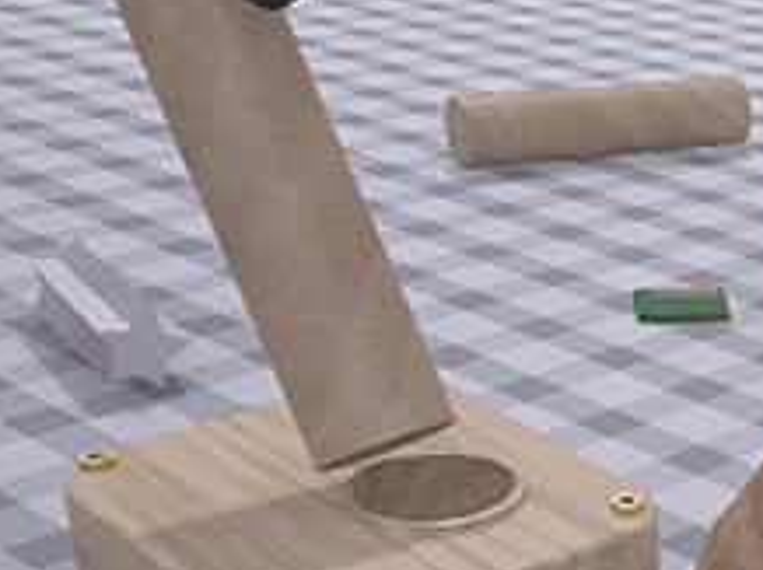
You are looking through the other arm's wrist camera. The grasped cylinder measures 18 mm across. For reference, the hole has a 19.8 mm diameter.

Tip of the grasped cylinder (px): (388, 446)
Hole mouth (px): (435, 486)
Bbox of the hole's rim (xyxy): [352, 454, 515, 521]
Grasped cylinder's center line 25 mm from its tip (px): (309, 261)
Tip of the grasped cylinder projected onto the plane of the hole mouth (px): (391, 482)
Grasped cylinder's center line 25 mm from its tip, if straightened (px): (371, 257)
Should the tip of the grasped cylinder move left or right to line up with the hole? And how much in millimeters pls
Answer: 5.1 mm right
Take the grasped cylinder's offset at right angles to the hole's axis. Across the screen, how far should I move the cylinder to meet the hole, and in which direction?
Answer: 5.1 mm to the right
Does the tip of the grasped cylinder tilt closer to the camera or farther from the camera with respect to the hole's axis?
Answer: Closer
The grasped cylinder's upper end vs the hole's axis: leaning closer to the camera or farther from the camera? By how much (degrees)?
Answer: 29° farther
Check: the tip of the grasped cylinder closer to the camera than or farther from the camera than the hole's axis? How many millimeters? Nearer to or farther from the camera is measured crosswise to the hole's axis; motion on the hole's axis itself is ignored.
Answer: 2.2 mm farther
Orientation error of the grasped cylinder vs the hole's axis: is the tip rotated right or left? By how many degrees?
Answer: 17° right
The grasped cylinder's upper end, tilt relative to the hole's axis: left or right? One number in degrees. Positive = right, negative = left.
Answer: -17
